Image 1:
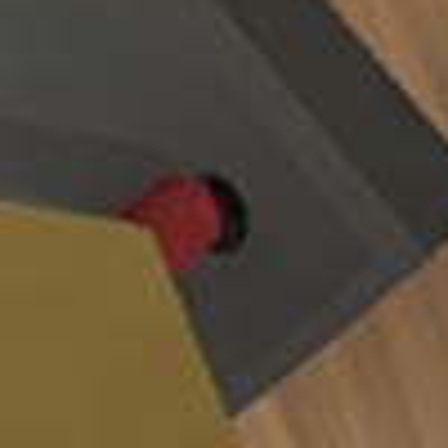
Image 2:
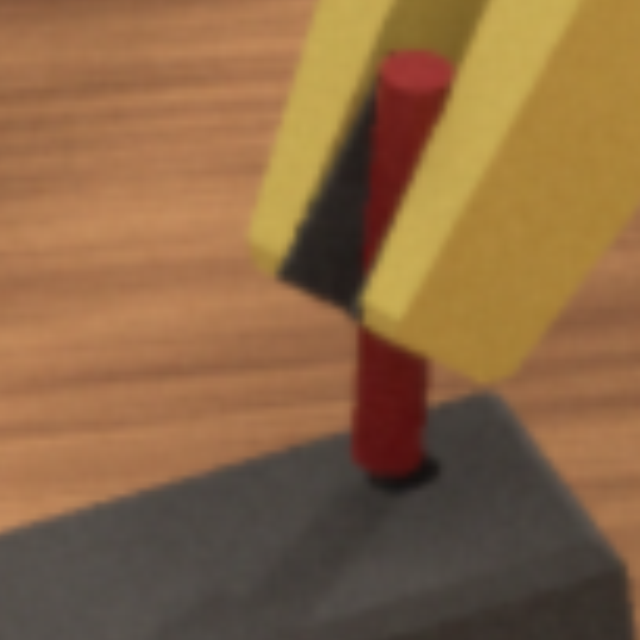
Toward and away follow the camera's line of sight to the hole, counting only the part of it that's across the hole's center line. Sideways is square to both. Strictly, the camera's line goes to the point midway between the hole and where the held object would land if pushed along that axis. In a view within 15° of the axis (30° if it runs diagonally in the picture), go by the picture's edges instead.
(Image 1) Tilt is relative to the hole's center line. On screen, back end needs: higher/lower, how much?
Higher, 10.6°
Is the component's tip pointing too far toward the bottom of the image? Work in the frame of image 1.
No
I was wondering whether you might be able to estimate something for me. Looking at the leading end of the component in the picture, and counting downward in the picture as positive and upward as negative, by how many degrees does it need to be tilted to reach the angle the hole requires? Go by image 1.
+10.6°
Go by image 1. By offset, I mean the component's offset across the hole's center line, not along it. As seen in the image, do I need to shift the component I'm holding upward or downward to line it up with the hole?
downward
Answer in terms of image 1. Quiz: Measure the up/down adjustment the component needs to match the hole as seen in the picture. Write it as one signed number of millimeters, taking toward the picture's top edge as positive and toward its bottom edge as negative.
-0.9 mm
